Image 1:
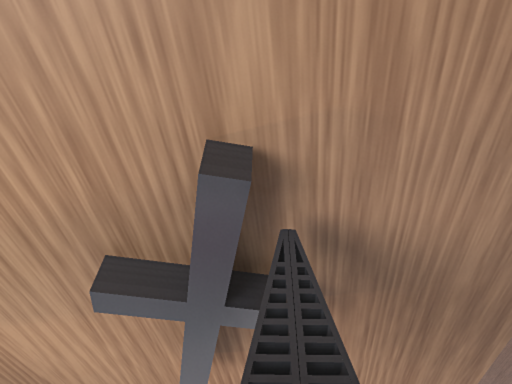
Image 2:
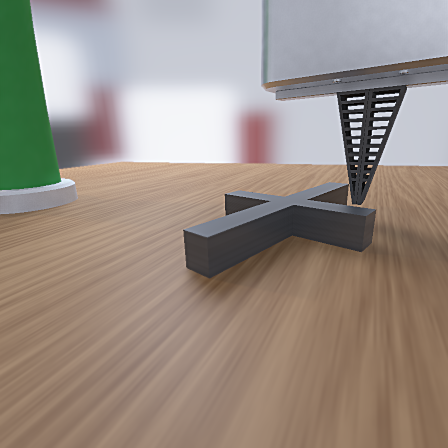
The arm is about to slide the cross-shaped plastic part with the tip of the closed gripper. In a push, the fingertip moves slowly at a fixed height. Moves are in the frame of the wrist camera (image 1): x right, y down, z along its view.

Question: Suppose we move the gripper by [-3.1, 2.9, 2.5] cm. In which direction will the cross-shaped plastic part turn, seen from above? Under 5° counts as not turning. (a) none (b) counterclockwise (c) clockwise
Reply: a
